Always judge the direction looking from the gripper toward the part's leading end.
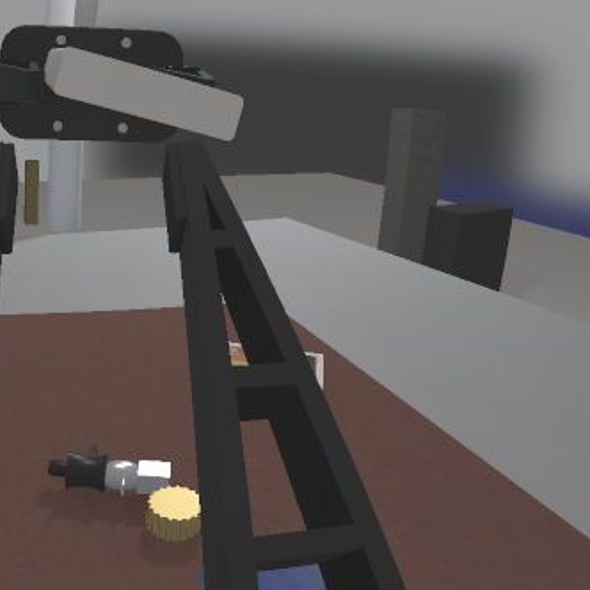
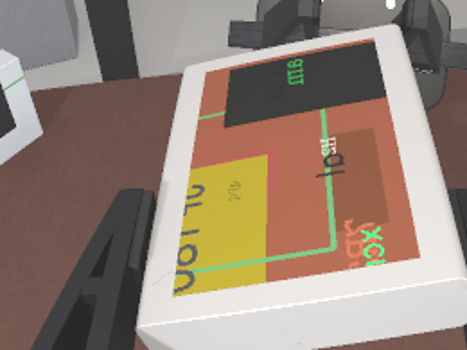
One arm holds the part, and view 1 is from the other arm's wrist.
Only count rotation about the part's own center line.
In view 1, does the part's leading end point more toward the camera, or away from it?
Toward
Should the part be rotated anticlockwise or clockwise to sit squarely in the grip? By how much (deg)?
Clockwise, 13 degrees
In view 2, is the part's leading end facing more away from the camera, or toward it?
Away
